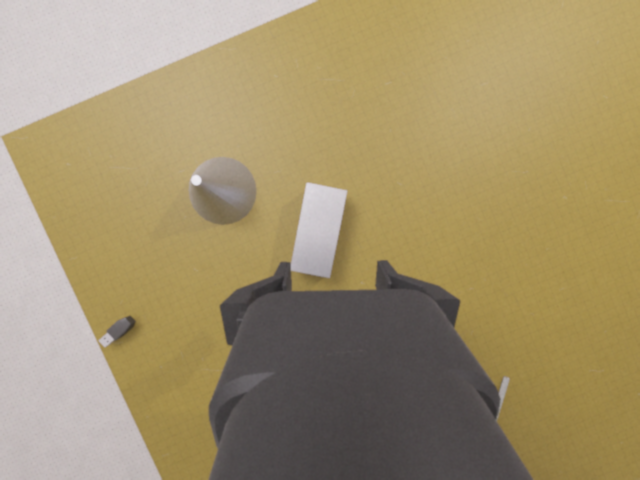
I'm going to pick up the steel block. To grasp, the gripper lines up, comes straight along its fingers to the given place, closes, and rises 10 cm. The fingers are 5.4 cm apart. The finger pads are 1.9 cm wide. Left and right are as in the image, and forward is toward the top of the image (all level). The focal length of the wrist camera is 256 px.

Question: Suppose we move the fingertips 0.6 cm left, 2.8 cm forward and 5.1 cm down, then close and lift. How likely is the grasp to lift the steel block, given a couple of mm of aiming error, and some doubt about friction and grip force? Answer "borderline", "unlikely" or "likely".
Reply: borderline

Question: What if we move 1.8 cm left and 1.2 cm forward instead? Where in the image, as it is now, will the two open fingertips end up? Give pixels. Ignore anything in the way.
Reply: (262, 256) and (347, 255)

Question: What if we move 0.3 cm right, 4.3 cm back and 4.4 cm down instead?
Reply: (301, 318) and (367, 316)

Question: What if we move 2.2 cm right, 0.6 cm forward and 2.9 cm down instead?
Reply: (324, 260) and (396, 259)

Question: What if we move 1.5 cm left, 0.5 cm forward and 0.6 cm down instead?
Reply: (269, 265) and (351, 263)
